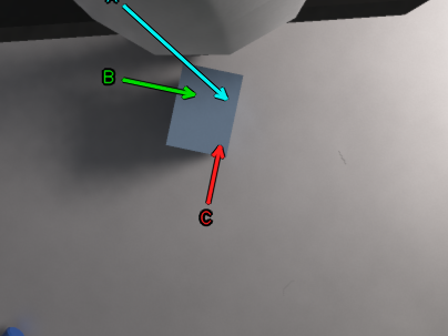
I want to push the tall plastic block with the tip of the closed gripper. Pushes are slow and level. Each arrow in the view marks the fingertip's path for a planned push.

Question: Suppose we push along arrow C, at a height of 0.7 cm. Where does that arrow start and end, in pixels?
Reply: From (208, 202) to (219, 147)

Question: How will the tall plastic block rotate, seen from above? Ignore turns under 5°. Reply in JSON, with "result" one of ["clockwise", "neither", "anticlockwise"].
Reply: {"result": "anticlockwise"}
